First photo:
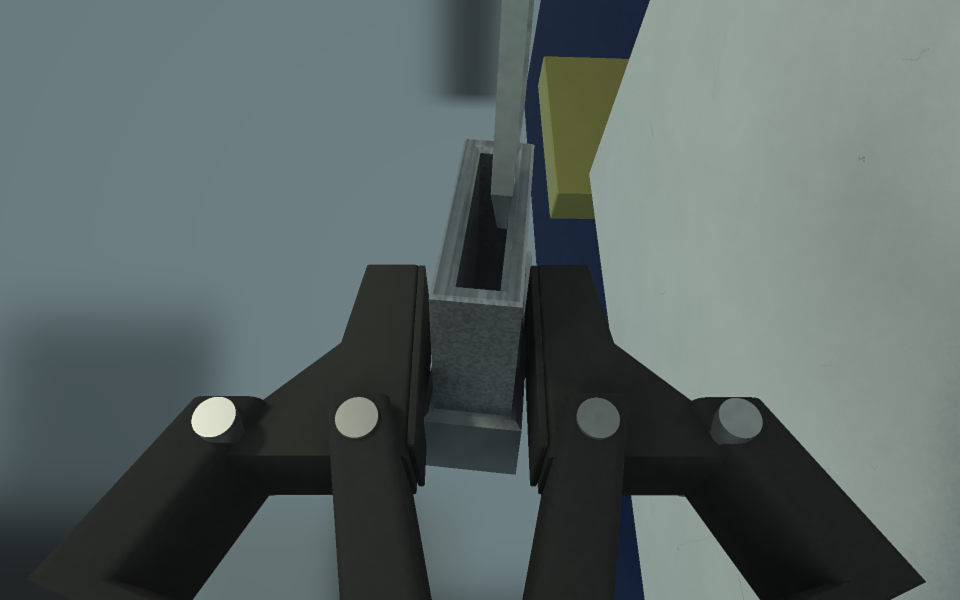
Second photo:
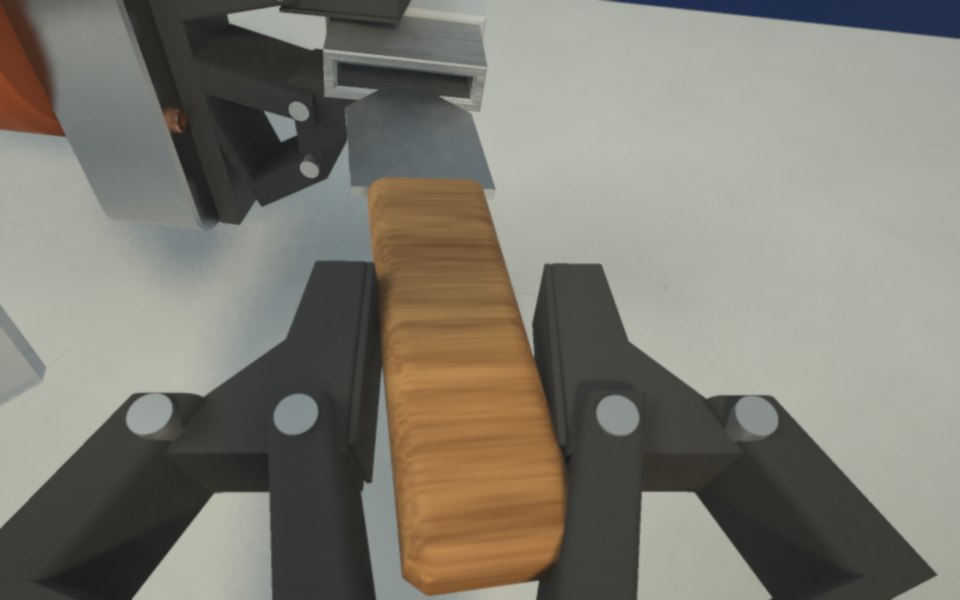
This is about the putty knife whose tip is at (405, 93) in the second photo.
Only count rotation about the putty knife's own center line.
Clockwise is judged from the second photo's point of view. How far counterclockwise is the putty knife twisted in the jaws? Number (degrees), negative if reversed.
-8
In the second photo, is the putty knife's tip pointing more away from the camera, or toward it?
away
